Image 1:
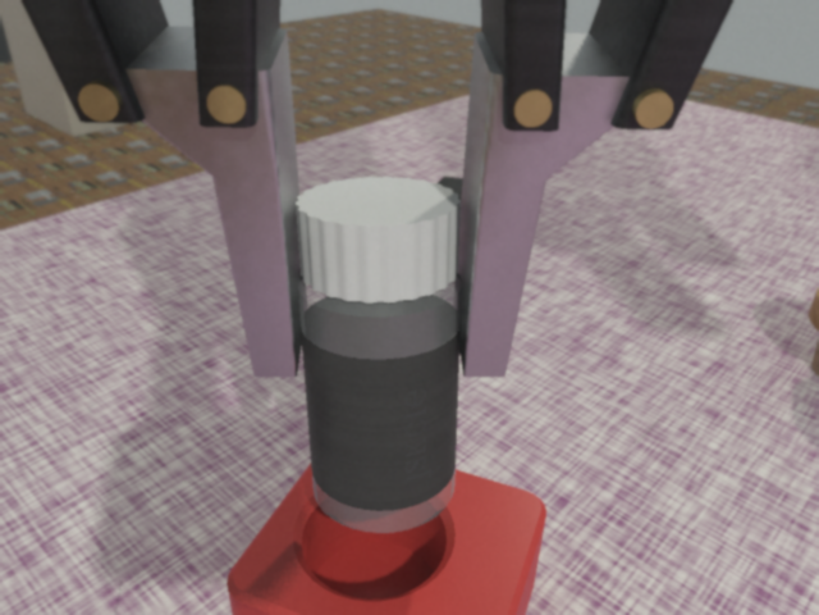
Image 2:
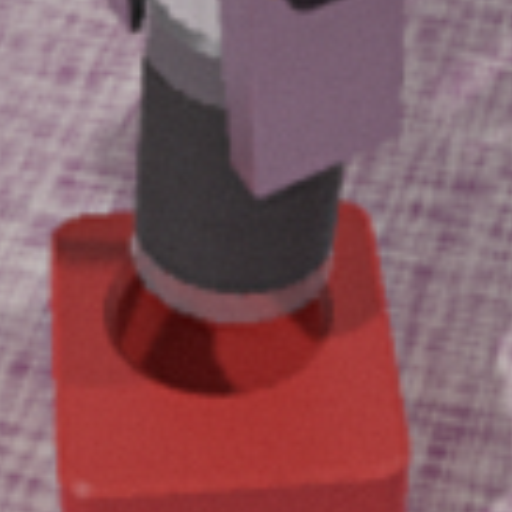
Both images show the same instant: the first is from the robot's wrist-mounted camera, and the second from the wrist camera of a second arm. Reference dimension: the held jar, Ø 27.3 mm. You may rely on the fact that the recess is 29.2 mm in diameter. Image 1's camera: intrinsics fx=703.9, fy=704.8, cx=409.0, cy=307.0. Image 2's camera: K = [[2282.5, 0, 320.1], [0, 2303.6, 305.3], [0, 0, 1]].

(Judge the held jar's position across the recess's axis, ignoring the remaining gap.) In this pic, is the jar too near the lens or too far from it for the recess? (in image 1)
Too far
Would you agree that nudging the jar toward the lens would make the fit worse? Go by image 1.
No
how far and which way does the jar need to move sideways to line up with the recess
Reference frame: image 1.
1.9 mm left
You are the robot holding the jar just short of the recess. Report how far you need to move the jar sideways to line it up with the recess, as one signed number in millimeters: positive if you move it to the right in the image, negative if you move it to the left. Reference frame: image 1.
-1.9 mm
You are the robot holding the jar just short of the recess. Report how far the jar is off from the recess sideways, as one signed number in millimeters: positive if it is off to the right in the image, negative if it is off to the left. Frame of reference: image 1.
+1.9 mm
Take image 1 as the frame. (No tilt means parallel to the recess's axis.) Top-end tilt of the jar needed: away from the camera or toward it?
The top end needs tilting 6° toward the camera.
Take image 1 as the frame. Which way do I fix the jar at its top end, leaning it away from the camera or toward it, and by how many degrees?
Toward the camera, 6°
